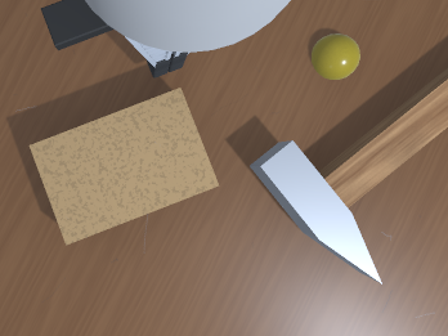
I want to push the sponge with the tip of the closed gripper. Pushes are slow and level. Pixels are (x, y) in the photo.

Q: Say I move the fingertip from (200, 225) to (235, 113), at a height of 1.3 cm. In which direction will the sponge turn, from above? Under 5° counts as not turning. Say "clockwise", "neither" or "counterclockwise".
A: counterclockwise
